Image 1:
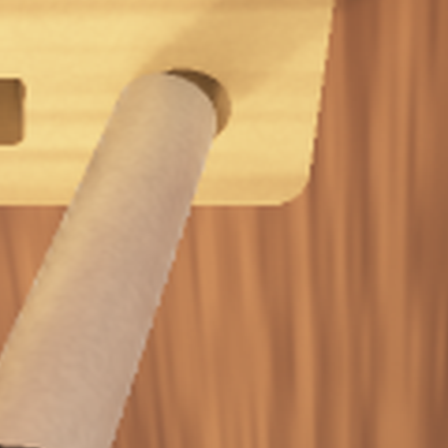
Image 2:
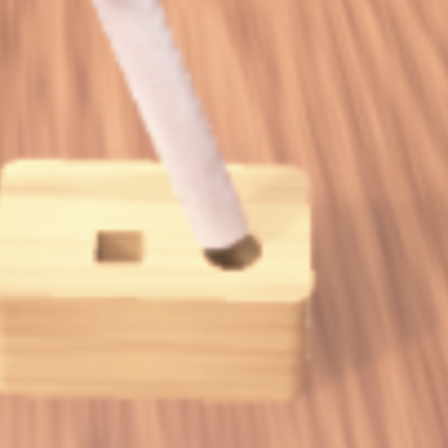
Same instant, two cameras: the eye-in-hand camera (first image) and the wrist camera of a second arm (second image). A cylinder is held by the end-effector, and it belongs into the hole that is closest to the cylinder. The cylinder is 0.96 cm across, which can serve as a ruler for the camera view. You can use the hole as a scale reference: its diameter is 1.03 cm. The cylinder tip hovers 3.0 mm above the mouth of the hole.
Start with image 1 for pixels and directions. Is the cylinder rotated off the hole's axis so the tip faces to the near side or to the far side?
far side

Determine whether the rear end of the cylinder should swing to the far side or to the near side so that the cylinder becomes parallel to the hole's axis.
far side

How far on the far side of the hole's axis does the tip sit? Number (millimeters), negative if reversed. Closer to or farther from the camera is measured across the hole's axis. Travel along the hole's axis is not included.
-2

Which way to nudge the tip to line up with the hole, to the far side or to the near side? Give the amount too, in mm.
2 mm to the far side
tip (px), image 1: [165, 116]
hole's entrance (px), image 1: [178, 111]
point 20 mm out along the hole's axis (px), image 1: [213, 250]
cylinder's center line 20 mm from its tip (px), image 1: [118, 235]
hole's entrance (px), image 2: [232, 249]
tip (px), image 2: [222, 230]
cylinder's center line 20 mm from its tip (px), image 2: [184, 139]
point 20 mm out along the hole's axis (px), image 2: [234, 161]
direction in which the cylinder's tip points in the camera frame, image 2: [0.32, 0.80, 0.51]
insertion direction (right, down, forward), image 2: [-0.01, 0.79, 0.61]
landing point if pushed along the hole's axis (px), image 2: [222, 242]
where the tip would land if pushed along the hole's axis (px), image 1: [161, 98]

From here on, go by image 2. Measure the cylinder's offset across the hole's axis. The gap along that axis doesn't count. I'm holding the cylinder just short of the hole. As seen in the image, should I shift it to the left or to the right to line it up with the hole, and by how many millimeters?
To the right, 2 mm

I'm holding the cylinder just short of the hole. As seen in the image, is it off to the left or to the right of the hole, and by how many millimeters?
To the left, 2 mm
